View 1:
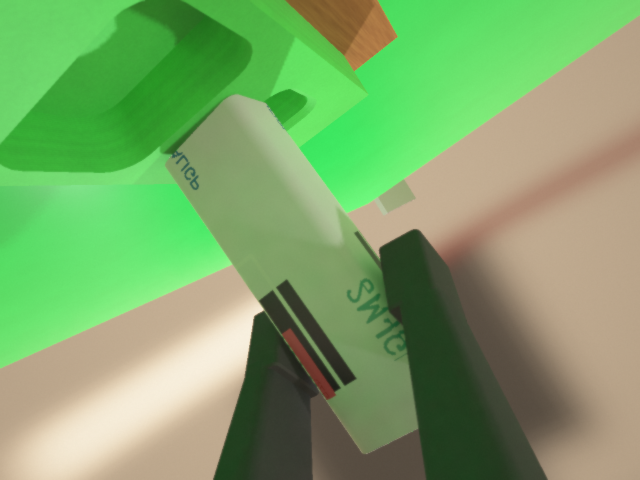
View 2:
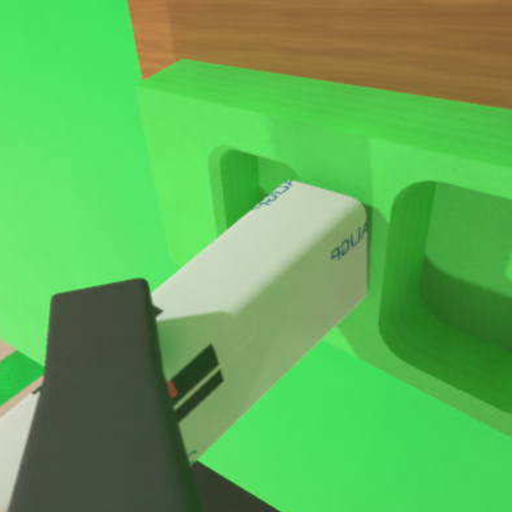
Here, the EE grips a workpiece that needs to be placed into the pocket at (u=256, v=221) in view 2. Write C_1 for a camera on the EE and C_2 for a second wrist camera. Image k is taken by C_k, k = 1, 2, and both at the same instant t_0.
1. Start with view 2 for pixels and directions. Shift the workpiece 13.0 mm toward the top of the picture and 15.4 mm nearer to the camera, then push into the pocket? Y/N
No. That move goes the wrong way. Swing the workpiece's tail end 3° toward the top of the picture and 4° nearer to the camera, pivoting on its tip. Move the workpiece 13.0 mm toward the top of the picture and 15.4 mm further from the camera. Then slide it straight in.
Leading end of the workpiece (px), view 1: (217, 135)
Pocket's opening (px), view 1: (259, 132)
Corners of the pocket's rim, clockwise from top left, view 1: (196, 161), (282, 89), (316, 105), (241, 164)
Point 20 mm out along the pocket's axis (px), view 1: (293, 188)
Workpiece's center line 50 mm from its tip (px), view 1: (328, 292)
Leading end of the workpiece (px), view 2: (325, 241)
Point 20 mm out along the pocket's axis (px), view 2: (198, 263)
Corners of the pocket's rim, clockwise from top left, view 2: (211, 148), (299, 174), (300, 291), (224, 256)
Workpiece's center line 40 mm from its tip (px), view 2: (194, 357)
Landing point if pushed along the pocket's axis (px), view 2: (328, 237)
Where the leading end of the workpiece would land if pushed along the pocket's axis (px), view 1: (214, 131)
